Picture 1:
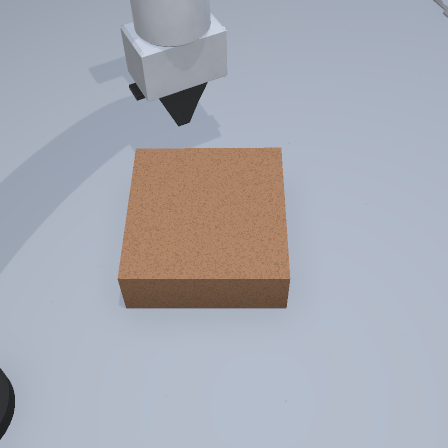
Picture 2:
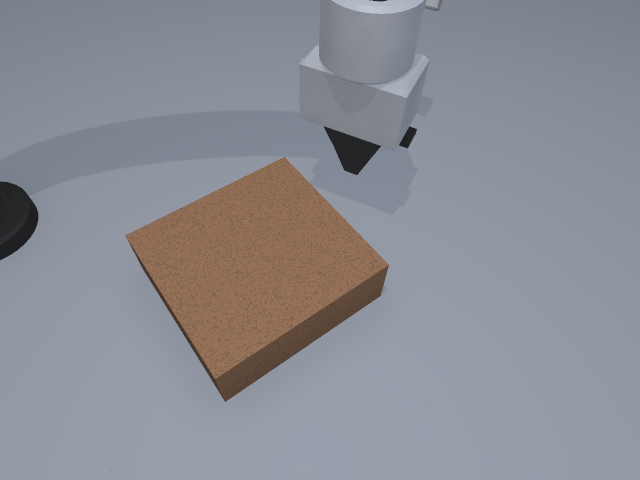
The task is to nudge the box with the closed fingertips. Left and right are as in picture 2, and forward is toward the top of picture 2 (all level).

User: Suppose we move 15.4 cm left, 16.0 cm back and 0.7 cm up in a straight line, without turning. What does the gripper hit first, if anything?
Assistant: The box
